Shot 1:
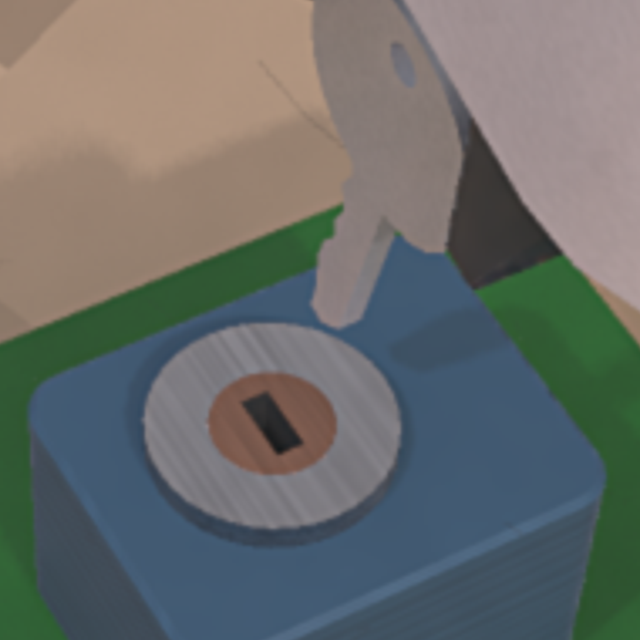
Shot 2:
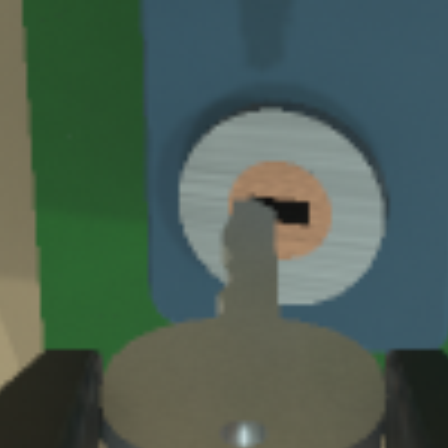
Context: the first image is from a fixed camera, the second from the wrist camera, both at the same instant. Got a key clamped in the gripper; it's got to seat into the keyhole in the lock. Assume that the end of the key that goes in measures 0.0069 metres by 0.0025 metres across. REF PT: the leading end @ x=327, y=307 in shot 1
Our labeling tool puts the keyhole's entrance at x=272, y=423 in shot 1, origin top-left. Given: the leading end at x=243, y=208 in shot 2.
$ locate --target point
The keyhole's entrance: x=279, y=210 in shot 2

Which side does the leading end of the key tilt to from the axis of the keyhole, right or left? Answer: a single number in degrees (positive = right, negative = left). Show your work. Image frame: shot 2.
Leading end at x=243, y=208
30 mm back along its center line: x=243, y=344
If it were straight, that would be at x=159, y=331
The difference has a component of 80.9 px right
At about 10.28 px/mm, that's 80.9 / 10.28 = 7.9 mm
Its tail end leans asin(7.9 / 30) = 15° that way, so its leading end points left
Answer: -15

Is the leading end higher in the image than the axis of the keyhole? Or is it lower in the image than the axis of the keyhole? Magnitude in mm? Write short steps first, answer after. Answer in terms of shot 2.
Leading end at x=243, y=208, keyhole at x=279, y=210
Gap along the axis ≈ 13.7 mm
Pushed straight in, it lands at x=273, y=164
Its miss has a component of 45.7 px toward the top of the picture
Scale that way ≈ 7.71 px/mm
Offset = 45.7 / 7.71 = 5.9 mm
Answer: 5.9 mm higher

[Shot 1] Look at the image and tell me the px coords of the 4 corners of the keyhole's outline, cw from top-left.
x=240, y=402, x=267, y=390, x=305, y=444, x=277, y=456

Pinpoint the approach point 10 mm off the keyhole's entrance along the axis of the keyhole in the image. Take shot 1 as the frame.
x=276, y=360

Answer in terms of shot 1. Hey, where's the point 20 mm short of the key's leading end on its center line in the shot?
x=362, y=212

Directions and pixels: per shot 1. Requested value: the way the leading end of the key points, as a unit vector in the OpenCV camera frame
[-0.15, 0.32, 0.94]

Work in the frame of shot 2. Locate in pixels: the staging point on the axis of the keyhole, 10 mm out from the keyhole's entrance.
x=258, y=244

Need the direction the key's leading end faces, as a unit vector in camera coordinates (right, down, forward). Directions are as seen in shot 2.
[0.00, -0.45, 0.89]

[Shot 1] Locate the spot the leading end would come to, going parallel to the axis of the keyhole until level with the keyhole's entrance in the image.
x=320, y=395

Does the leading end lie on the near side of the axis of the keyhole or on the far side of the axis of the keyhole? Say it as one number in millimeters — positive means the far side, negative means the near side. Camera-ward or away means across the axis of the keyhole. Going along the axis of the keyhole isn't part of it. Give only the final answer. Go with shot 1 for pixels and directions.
3.9

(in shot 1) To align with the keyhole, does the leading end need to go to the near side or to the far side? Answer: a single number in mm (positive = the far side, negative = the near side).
-3.9
